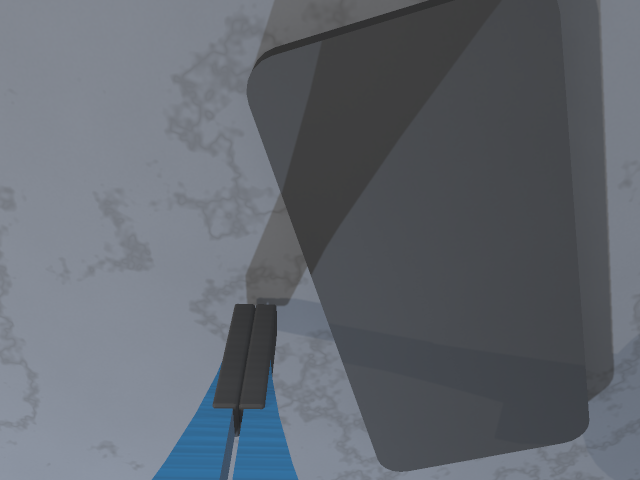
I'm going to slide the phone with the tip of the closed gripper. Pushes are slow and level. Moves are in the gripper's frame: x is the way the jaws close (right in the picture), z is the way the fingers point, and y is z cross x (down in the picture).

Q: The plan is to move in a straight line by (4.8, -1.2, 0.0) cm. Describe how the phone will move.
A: It slides along with almost no turn.
